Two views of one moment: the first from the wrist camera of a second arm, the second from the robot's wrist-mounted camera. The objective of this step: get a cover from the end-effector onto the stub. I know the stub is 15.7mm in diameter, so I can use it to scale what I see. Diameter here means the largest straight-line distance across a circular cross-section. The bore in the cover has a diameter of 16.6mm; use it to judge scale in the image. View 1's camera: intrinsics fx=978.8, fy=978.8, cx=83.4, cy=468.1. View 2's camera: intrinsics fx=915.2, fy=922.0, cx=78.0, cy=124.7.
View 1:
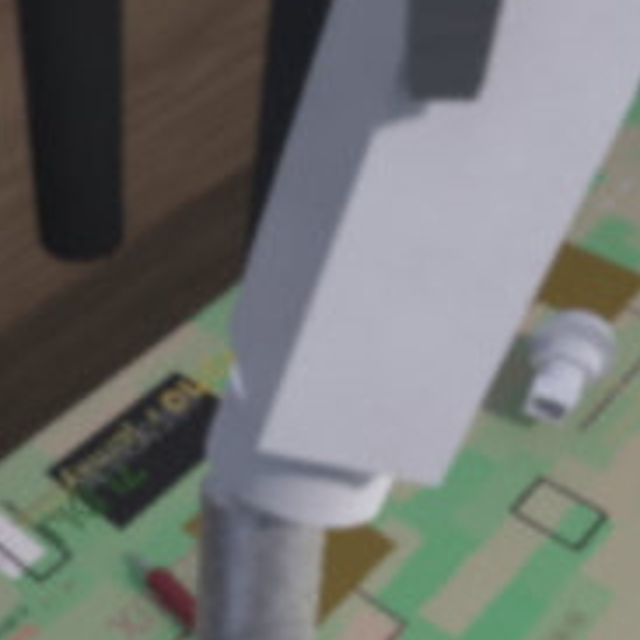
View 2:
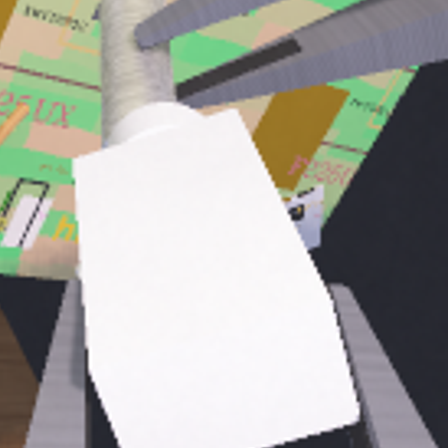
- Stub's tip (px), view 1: x=263, y=487
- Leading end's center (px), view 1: x=291, y=473
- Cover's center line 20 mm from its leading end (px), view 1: x=352, y=321
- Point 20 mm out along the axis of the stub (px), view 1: x=273, y=332
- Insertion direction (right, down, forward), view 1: [0.02, 0.91, 0.42]
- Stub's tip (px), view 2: x=141, y=154
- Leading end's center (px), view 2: x=161, y=154
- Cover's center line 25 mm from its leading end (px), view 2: x=180, y=221
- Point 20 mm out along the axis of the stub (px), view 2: x=146, y=229
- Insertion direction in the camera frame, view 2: [0.01, -0.64, 0.77]
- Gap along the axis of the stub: 0.004 m
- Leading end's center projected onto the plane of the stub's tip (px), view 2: x=160, y=140
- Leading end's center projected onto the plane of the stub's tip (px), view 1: x=289, y=503
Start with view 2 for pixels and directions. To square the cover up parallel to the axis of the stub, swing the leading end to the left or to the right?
Right
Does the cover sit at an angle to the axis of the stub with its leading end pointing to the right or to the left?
Left
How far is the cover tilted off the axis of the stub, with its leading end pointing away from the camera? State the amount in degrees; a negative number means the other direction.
15
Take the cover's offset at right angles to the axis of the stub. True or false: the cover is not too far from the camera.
True
